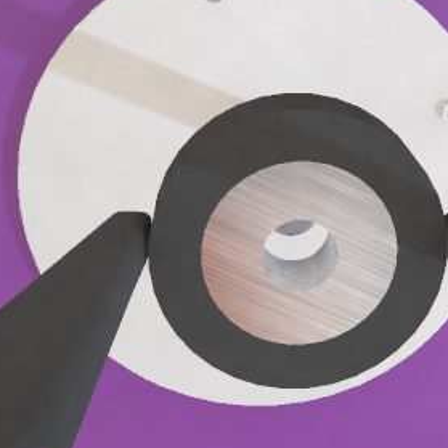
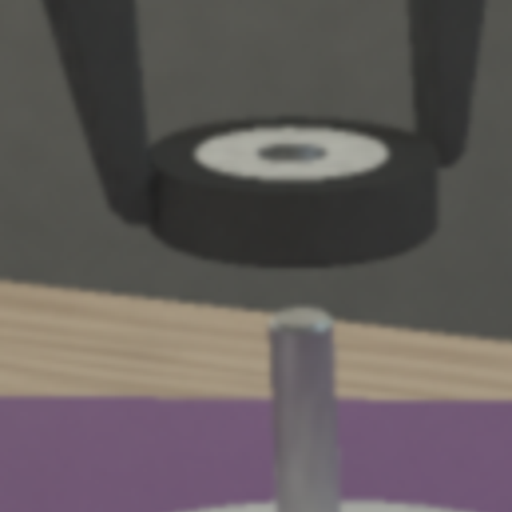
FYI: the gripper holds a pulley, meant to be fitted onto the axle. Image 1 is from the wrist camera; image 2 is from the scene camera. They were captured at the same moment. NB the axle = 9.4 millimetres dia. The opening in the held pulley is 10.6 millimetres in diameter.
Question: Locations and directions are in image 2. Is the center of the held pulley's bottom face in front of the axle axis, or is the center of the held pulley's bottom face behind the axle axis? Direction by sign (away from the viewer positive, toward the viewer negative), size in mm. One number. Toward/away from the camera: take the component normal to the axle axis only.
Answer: 1.8
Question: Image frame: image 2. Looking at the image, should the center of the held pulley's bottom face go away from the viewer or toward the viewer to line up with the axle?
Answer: toward
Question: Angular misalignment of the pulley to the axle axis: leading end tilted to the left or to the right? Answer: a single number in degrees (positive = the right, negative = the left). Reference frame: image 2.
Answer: -2
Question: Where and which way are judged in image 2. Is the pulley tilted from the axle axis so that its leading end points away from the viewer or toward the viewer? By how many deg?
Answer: toward, 1°
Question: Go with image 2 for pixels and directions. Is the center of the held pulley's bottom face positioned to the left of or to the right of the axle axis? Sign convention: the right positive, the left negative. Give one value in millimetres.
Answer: -0.8
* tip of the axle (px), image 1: (291, 210)
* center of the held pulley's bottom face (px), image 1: (293, 227)
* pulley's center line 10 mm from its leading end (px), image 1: (299, 252)
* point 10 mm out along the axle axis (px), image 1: (293, 232)
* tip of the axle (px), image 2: (300, 317)
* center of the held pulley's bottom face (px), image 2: (291, 227)
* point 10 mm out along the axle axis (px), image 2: (297, 251)
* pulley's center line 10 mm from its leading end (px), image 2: (291, 160)
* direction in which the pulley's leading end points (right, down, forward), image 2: [0.05, 0.96, 0.27]
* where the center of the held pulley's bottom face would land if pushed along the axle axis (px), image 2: (294, 313)
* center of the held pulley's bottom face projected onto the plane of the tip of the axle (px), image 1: (290, 199)
